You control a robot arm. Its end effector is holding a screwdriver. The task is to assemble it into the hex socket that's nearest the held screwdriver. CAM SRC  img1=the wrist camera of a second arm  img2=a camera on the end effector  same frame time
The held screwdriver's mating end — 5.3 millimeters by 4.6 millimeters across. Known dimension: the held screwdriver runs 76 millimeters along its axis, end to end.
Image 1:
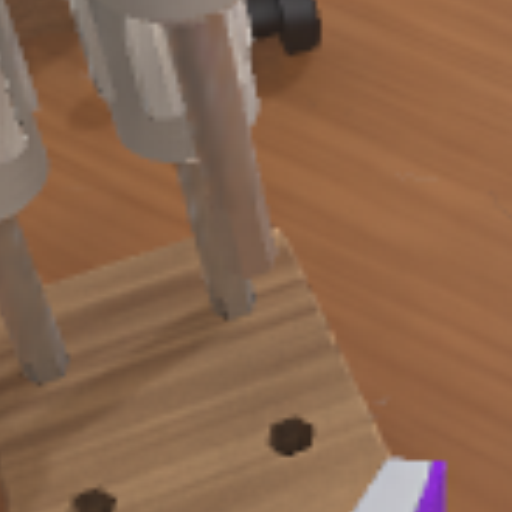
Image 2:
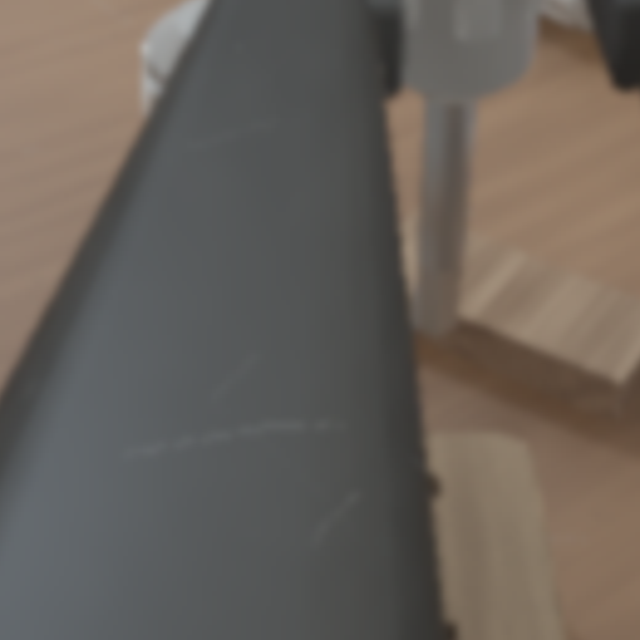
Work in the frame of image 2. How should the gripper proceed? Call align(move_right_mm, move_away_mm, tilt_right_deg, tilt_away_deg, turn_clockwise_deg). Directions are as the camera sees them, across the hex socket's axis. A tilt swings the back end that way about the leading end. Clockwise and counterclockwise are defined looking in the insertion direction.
align(0.0, -0.1, 0, 0, 0)
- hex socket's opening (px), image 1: (291, 436)
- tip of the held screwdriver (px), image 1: (251, 262)
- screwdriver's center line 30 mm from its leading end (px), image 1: (195, 28)
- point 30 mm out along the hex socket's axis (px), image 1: (248, 253)
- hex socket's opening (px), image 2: (420, 486)
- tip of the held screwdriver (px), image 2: (434, 321)
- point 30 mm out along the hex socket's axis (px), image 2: (435, 313)
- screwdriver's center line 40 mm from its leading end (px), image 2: (456, 26)
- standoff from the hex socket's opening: 29 mm
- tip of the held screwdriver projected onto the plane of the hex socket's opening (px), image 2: (420, 485)
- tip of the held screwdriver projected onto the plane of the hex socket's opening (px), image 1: (291, 436)
